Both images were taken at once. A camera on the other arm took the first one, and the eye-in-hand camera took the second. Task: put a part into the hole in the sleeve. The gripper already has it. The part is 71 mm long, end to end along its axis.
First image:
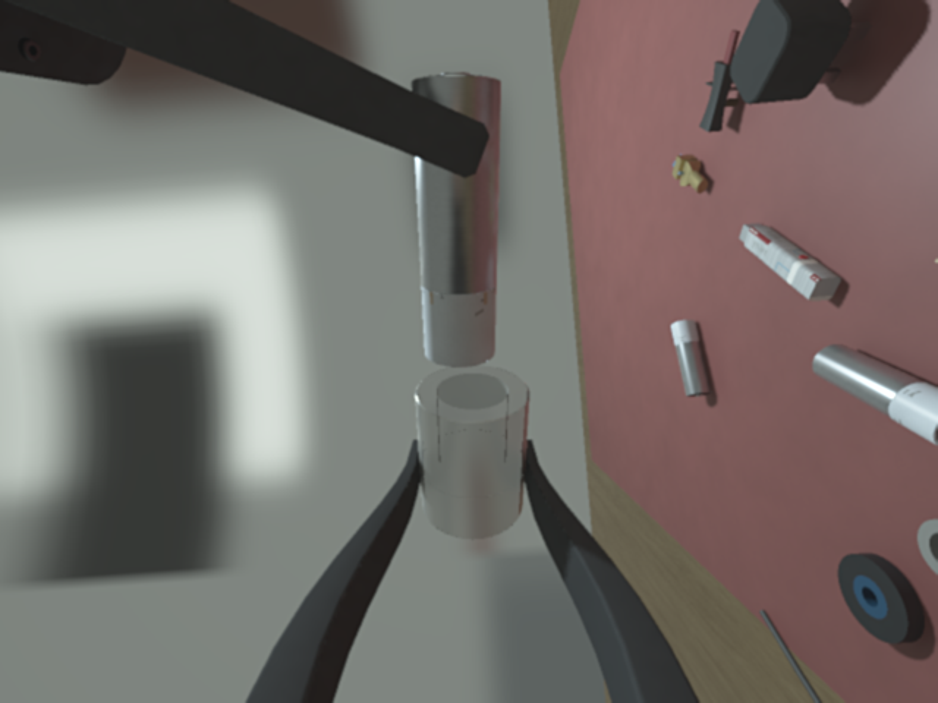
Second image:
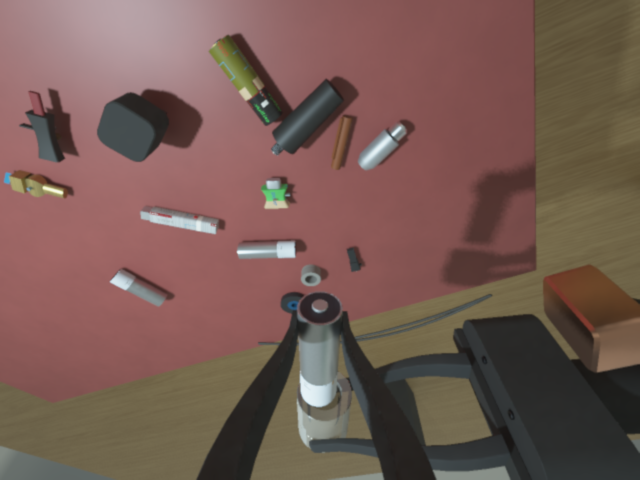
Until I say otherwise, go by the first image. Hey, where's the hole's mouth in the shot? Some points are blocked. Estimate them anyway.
(472, 389)
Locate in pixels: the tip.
(460, 352)
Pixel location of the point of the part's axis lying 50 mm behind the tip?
(457, 173)
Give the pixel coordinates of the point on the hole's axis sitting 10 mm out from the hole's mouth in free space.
(472, 360)
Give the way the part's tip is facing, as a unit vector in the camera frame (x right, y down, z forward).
[0.00, 0.91, 0.42]
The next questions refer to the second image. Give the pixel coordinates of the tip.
(318, 388)
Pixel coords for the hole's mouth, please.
(324, 392)
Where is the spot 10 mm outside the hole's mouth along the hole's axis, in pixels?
(324, 383)
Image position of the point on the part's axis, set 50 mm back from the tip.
(319, 334)
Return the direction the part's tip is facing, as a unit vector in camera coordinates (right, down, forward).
[-0.02, 0.82, 0.57]
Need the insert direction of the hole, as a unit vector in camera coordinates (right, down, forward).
[-0.02, 0.82, 0.57]
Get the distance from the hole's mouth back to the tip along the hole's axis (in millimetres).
10.8 mm
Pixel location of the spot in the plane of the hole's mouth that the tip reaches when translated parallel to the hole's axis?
(318, 398)
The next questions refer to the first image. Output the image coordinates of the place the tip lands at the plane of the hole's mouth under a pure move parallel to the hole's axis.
(460, 384)
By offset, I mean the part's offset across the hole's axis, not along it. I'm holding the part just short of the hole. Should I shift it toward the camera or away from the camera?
I should shift it toward the camera.
